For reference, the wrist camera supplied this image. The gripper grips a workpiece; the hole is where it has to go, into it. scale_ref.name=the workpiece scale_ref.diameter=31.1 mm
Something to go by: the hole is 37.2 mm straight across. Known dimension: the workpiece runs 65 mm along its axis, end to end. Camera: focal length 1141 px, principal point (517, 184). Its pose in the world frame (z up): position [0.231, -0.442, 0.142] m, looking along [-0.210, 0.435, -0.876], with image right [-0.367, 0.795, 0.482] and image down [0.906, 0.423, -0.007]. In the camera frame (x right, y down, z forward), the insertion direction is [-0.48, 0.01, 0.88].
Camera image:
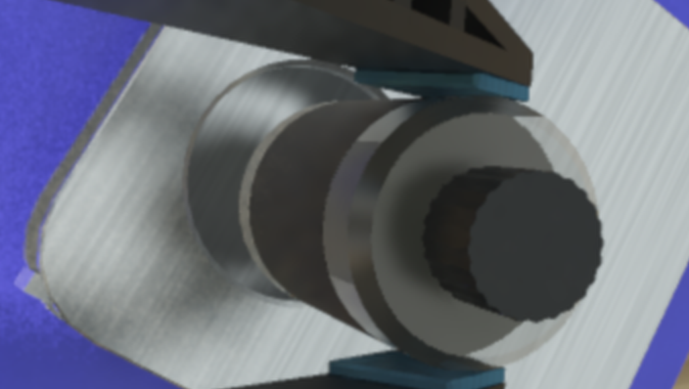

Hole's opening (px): (308, 183)
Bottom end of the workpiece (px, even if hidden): (338, 203)
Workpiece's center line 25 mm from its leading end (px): (396, 216)
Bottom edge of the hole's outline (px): (308, 302)
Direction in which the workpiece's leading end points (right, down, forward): [-0.45, -0.05, 0.89]
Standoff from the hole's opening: 7.1 mm
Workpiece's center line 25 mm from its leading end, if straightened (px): (403, 205)
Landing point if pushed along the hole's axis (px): (323, 203)

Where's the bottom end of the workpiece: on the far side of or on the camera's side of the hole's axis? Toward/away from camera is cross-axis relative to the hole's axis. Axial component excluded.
Far side

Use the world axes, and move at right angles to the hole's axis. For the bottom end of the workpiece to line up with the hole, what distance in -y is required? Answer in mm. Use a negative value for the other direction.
3.4

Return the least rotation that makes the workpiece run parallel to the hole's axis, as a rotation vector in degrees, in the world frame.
[-1, -4, 0]

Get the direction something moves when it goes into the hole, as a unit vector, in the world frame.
[0.00, 0.00, -1.00]

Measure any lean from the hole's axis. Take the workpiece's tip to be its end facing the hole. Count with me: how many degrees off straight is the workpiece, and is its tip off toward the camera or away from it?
2 degrees, away from the camera.

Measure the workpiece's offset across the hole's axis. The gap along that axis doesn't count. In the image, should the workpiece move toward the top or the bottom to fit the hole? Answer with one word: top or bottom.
top

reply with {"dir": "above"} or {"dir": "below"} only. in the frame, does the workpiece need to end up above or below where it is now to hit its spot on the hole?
{"dir": "above"}

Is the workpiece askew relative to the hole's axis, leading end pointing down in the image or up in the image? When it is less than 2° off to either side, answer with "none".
Up

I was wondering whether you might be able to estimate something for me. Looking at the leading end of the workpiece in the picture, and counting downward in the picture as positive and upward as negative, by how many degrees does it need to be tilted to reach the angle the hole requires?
+3°

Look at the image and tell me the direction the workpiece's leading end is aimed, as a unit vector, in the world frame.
[-0.07, 0.01, -1.00]
